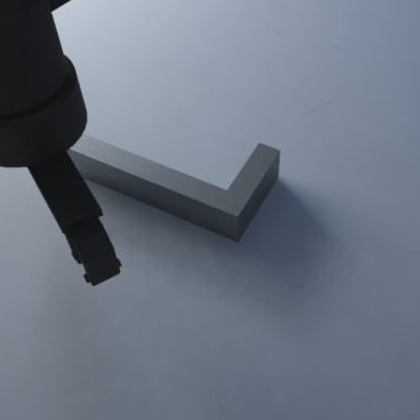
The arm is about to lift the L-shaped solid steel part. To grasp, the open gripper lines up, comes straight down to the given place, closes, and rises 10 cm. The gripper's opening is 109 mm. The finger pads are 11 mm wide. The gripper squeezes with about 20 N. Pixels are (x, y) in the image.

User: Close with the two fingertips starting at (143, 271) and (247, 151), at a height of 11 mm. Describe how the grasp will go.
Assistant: It's held firmly, and lifts cleanly.
